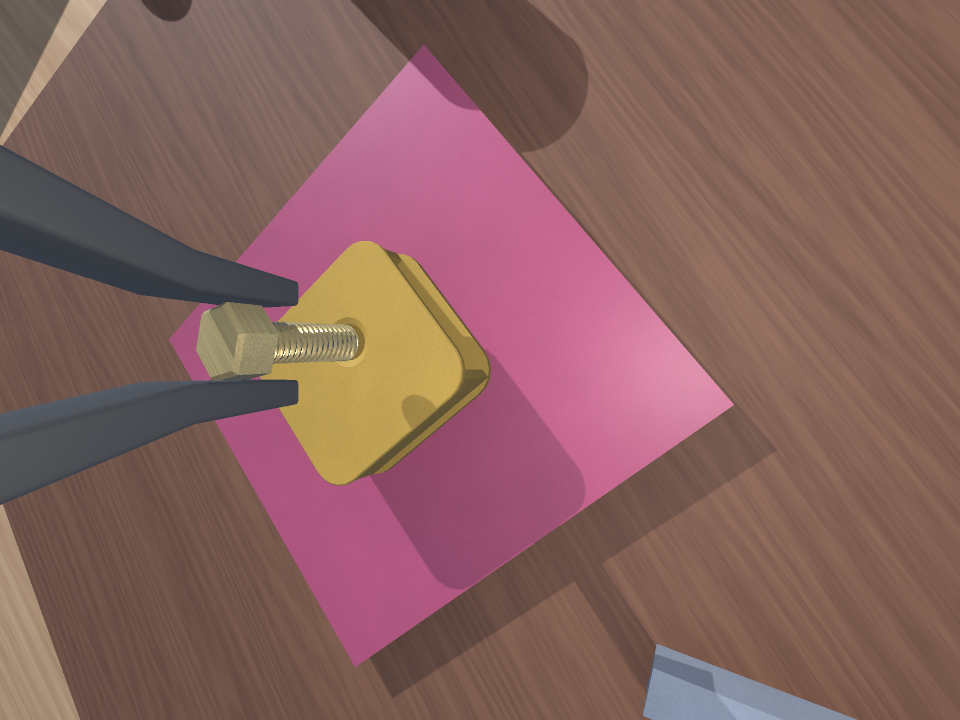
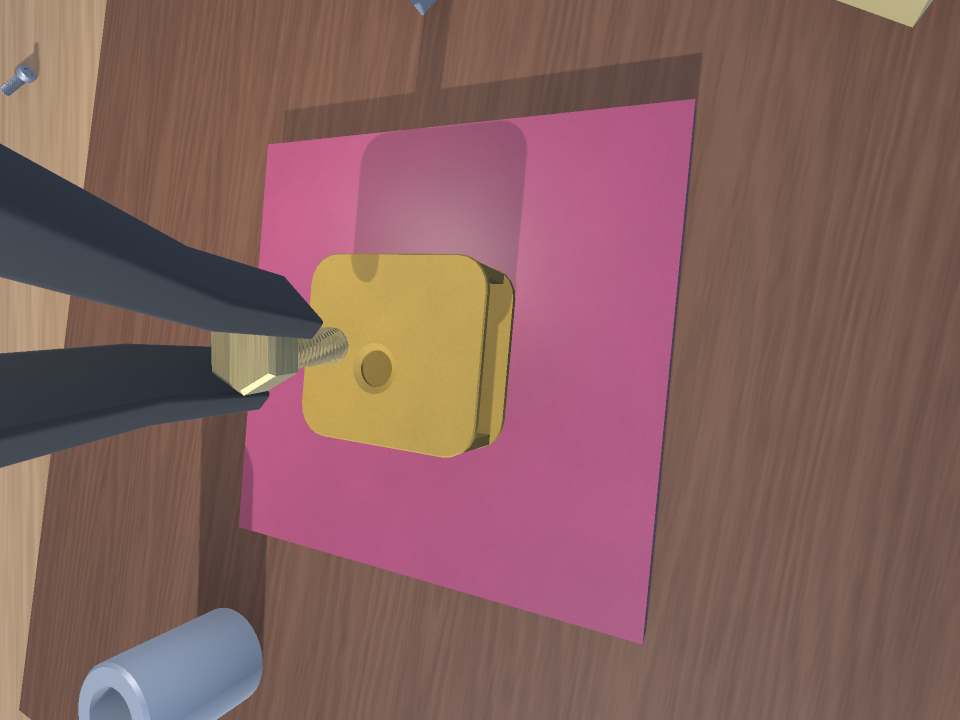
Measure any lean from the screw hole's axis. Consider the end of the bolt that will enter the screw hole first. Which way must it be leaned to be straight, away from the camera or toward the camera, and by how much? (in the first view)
Away from the camera, 10°
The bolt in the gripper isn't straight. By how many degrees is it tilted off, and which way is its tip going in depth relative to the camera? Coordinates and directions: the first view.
10°, tip toward the camera
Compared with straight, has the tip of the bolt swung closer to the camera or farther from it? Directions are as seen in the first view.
closer
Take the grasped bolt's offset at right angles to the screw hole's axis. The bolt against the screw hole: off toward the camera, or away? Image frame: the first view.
toward the camera
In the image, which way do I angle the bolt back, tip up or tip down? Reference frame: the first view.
Tip down
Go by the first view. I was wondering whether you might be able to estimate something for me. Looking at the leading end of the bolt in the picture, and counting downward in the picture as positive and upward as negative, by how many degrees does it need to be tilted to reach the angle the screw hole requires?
+3°
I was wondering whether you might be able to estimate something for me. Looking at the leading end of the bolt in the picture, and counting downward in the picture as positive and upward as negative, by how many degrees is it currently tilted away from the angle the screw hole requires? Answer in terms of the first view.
-3°
